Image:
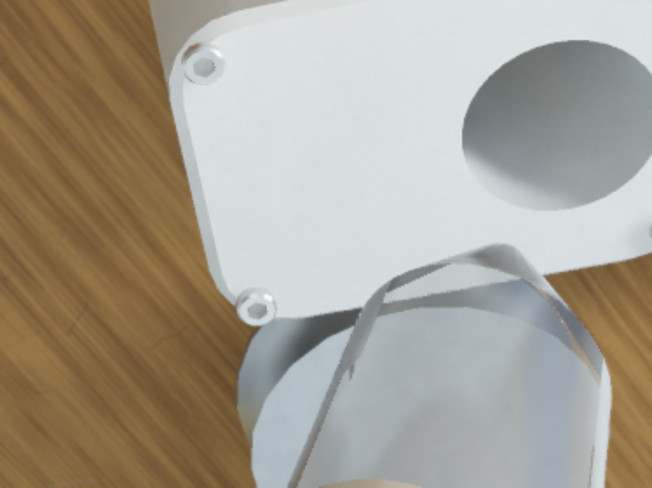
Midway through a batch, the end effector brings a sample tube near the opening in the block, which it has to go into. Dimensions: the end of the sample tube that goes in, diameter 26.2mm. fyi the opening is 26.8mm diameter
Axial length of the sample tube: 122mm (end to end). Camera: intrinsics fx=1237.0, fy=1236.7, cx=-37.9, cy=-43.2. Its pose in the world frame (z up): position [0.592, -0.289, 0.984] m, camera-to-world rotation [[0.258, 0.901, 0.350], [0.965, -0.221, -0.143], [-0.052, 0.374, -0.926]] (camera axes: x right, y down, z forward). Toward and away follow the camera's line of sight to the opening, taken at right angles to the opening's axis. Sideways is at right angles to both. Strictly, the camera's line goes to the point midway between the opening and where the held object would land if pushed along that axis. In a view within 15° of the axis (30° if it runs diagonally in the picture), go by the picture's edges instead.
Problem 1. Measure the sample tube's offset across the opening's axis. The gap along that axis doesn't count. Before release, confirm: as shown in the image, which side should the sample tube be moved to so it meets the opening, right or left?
Right
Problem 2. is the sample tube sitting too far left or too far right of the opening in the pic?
too far left
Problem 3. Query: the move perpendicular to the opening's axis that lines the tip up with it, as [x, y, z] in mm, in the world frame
[-4.4, 15.5, 0.0]
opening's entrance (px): (561, 128)
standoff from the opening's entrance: 20.8 mm
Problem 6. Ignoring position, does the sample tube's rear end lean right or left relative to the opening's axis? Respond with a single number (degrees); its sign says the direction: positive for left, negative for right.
+19
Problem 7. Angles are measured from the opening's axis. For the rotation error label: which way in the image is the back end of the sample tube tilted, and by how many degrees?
Left, 19°
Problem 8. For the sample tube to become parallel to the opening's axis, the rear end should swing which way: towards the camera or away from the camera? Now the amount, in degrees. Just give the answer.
away, 19°
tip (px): (502, 266)
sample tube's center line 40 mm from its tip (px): (452, 466)
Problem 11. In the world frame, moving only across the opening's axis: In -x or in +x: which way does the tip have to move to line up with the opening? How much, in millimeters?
-x, 4.4 mm
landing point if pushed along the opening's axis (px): (450, 176)
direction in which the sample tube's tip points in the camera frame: [0.48, -0.28, 0.83]
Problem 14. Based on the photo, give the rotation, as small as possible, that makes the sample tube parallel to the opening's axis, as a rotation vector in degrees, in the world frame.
[-24, 10, 0]
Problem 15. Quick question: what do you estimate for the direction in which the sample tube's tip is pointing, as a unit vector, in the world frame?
[0.16, 0.41, -0.90]
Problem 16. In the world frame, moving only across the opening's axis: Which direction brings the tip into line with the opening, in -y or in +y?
+y
